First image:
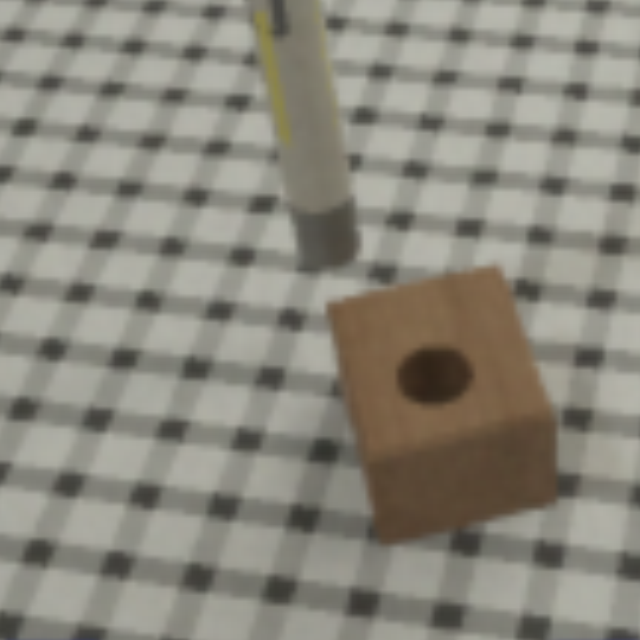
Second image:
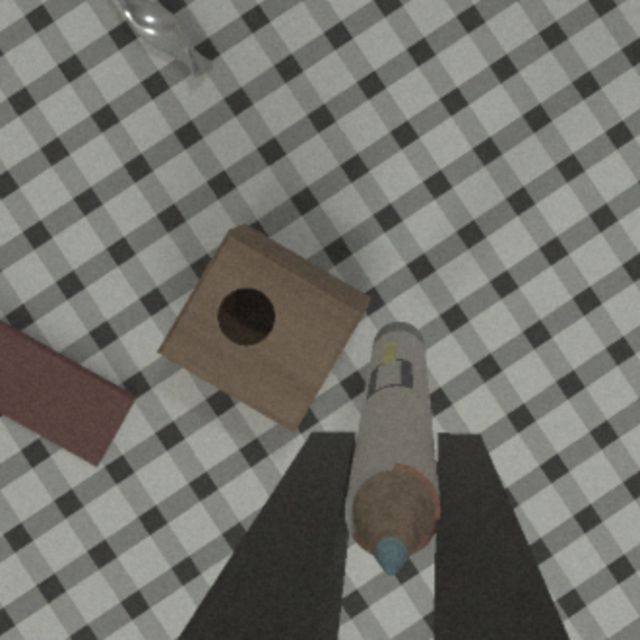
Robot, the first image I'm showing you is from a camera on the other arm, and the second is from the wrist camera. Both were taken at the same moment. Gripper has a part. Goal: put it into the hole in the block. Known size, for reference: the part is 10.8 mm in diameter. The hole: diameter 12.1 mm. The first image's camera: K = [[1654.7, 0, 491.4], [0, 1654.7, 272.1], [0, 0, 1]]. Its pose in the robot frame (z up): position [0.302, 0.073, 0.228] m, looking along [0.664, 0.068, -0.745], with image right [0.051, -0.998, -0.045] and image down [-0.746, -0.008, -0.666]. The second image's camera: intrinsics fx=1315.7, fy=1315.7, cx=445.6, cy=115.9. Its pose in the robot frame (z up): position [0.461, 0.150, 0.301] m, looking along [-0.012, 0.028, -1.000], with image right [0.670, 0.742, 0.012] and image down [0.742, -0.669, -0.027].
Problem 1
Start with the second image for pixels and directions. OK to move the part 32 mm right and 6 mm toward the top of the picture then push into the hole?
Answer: Not yet. That move goes the wrong way. Move the part 32 mm left and 6 mm toward the top of the picture. Then slide it straight in.
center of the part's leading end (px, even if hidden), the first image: [330, 250]
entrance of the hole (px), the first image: [434, 375]
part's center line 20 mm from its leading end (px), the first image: [314, 164]
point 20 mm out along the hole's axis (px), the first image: [424, 291]
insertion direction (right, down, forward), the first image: [0.05, 0.67, 0.74]
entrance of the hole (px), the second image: [246, 316]
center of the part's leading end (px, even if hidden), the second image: [398, 346]
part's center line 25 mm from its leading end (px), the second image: [398, 366]
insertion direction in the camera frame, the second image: [-0.01, 0.03, 1.00]
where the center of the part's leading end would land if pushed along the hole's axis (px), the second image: [398, 346]
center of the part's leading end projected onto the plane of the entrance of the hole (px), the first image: [330, 251]
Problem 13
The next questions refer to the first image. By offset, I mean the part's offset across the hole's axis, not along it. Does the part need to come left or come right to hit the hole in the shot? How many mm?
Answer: Right, 14 mm
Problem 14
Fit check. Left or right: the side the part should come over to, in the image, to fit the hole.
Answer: Right
